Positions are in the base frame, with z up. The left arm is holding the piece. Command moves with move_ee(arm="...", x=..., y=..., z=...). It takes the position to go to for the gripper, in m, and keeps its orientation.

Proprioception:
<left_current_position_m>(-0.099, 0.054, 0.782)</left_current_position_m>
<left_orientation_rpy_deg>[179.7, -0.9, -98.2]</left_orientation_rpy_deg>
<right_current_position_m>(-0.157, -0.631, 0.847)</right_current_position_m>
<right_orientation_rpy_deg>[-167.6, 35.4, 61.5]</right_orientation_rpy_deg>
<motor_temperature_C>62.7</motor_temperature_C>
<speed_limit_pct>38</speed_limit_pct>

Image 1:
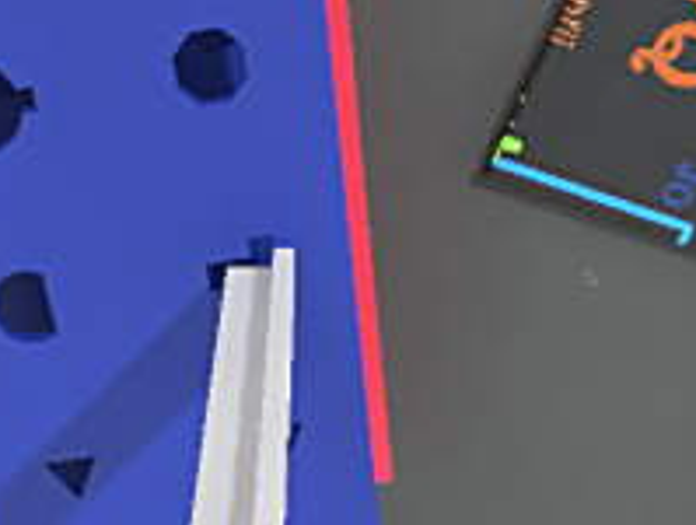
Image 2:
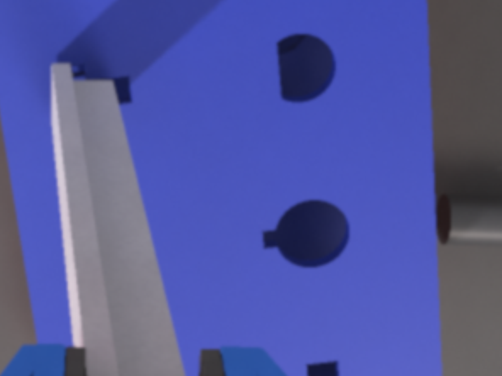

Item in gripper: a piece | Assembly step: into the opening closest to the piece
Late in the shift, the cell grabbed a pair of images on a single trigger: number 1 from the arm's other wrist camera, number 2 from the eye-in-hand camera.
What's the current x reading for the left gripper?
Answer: -0.099
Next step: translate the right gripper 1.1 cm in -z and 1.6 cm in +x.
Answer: move_ee(arm="right", x=-0.141, y=-0.631, z=0.836)
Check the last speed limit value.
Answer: 38%
